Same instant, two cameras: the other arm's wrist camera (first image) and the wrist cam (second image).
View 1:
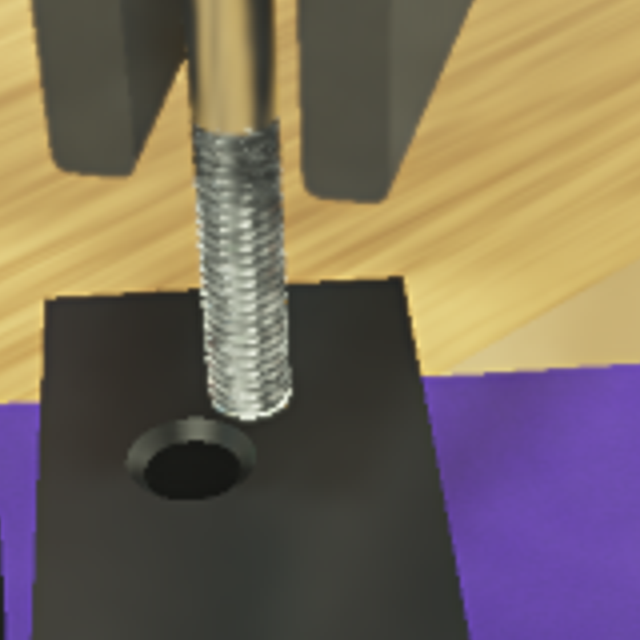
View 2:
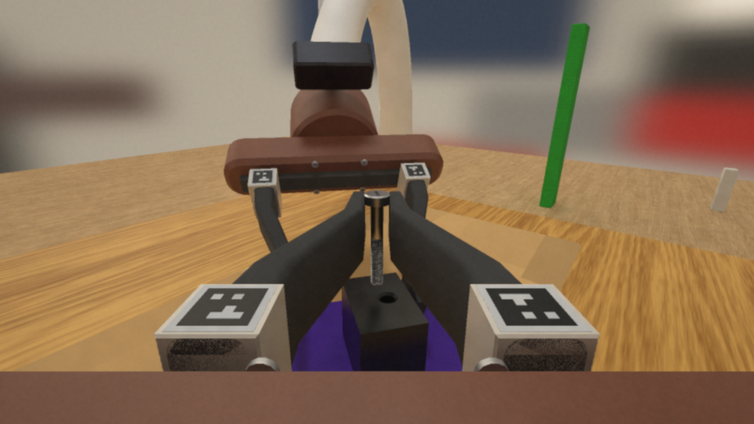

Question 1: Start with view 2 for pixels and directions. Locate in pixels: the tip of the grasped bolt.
(376, 282)

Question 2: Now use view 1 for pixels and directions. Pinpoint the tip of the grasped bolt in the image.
(250, 395)

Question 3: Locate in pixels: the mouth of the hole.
(191, 458)

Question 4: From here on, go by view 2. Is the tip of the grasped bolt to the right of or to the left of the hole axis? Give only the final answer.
Left

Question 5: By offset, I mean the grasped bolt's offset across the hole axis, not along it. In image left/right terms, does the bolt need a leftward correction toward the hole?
No

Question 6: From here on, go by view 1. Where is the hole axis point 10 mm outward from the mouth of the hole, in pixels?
(182, 351)

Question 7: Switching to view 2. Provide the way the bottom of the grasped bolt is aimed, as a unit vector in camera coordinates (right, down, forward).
[0.00, 0.95, 0.32]

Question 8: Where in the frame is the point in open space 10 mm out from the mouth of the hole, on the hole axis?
(388, 279)

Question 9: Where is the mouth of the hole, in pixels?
(387, 297)

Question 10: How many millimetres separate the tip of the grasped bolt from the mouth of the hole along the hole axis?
7 mm

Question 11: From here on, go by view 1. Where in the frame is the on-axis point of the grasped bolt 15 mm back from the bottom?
(240, 220)

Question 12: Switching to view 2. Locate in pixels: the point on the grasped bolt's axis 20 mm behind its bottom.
(376, 243)

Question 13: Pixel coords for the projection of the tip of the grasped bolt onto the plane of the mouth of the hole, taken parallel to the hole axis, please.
(376, 296)

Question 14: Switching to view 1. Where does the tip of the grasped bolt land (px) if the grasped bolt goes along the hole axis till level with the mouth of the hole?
(254, 475)

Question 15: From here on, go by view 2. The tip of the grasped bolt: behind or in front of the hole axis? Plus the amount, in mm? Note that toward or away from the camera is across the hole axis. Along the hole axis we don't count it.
Behind, 1 mm

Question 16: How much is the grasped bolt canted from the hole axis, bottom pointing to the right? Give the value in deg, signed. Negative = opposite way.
1

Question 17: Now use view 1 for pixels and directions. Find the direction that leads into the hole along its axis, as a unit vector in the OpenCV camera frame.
[0.01, 0.72, 0.69]
